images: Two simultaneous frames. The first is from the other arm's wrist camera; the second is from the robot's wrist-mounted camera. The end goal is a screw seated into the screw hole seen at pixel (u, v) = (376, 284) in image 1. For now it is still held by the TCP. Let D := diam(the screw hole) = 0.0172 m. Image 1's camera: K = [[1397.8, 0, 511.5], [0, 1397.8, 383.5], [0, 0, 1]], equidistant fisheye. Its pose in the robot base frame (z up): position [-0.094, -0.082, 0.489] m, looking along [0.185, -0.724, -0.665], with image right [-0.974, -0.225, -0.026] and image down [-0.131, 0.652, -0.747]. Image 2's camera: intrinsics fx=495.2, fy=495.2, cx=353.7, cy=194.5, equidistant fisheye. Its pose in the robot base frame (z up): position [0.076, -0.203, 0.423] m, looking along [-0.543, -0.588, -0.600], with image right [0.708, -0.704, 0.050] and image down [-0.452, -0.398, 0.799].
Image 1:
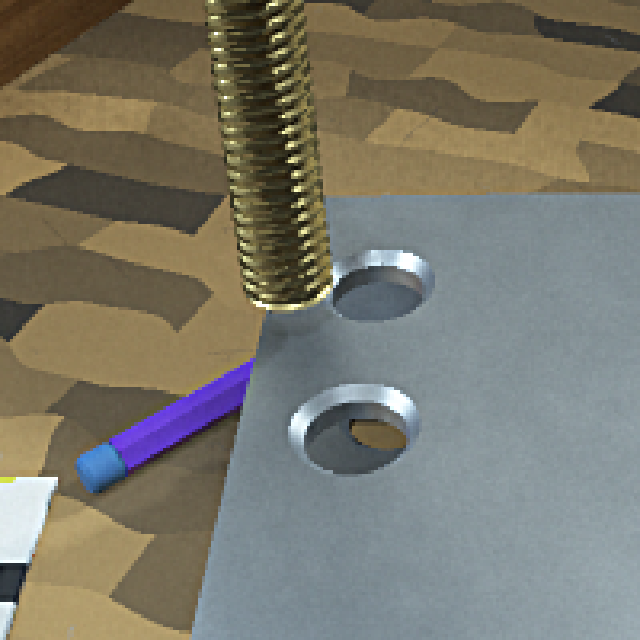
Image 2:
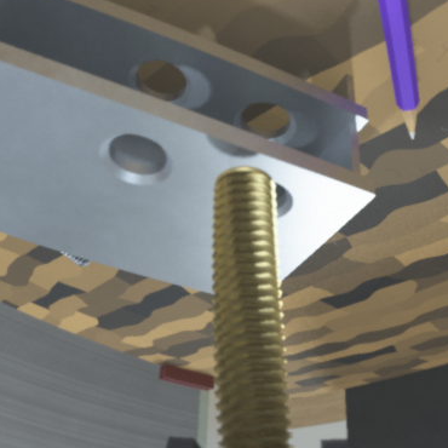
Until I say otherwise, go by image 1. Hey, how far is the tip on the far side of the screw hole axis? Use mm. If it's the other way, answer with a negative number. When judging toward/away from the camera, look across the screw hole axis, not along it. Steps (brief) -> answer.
Image 1: tip at [289, 289], screw hole at [376, 284]
Image 2: tip at [244, 183], screw hole at [257, 201]
Let g be the gap along the axis, d the offset away from image 1's camera, and s the offset to the right in image 1
s ≈ -15.4 mm
In image 1 it looks 0.8 mm out along the axis: 0.8 g + 0.6 d + 0.02 s = 0.8
In image 2 it looks -3.9 mm across the axis (right is positive): 0.98 d - 0.18 s = -3.9
Solving: g = 6.5 mm, d = -6.8 mm
Answer: -6.8
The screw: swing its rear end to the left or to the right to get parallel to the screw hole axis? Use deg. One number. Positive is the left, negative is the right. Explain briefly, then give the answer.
Tip at [289, 289]
50 mm back along its center line: [255, 17]
If it were straight, that would be at [250, 30]
The difference has a component of 5.6 px to the right
At about 6.51 px/mm, that's 5.6 / 6.51 = 0.9 mm
Its rear end leans asin(0.9 / 50) = 1° that way, so its tip points to the left
Answer: +1
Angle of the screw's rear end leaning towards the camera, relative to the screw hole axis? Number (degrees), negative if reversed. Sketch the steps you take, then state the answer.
If it were straight, the screw would be seen about 53° from end-on
It's seen about 59° from end-on
Its rear end leans 59 - 53 = 6° further from the camera, so its tip points nearer to the camera
Answer: -6
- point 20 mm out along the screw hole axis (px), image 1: [366, 191]
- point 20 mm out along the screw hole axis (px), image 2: [253, 261]
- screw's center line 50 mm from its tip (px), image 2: [250, 377]
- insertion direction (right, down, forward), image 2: [-0.05, -0.80, 0.60]
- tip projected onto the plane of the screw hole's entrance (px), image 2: [246, 163]
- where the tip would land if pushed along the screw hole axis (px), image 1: [293, 319]
